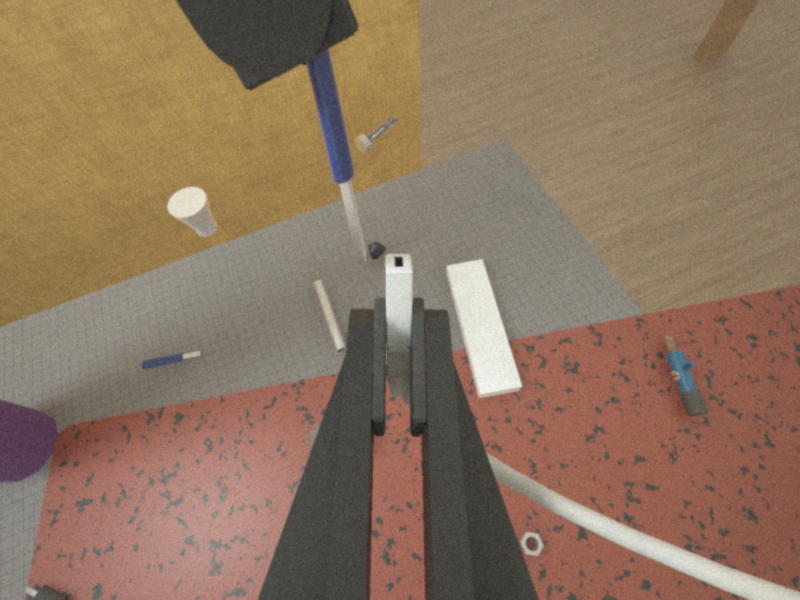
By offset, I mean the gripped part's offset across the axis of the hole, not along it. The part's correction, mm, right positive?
6.4 mm
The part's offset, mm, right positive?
-6.4 mm
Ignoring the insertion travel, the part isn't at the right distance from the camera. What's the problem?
It's too close to the camera.
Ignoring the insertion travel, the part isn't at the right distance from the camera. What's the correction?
Move it farther from the camera.
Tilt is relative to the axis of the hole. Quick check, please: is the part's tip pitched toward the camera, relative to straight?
No
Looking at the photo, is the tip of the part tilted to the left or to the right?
To the right.
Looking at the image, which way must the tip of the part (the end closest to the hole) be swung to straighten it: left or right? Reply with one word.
left
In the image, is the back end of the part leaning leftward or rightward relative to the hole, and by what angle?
Leftward, 9°
